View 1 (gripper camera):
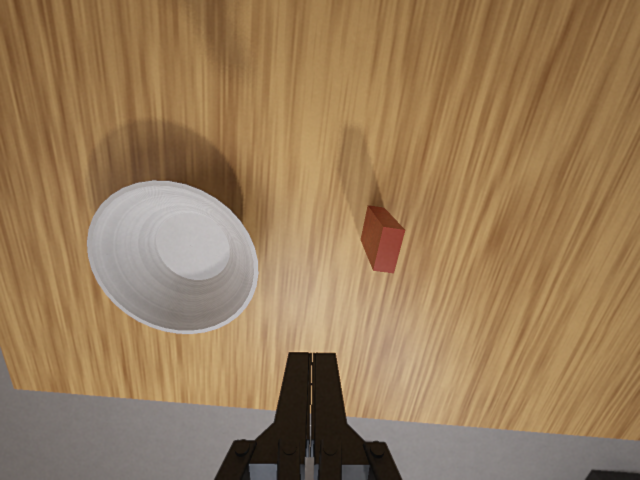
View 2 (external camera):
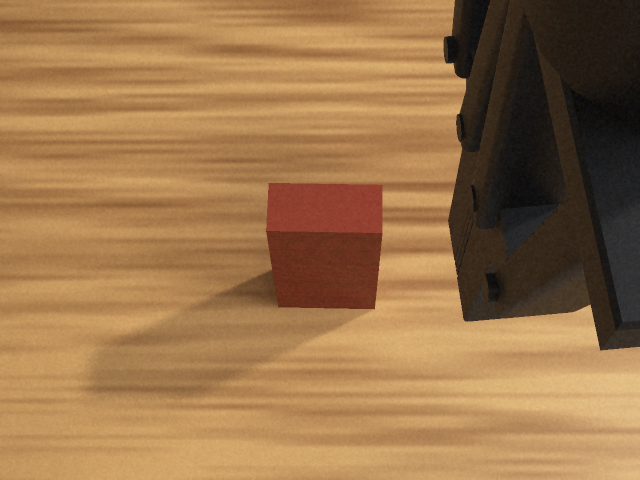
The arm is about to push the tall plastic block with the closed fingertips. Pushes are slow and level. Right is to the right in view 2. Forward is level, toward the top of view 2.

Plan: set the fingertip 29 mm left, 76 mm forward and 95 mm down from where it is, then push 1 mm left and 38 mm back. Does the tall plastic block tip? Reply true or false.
true
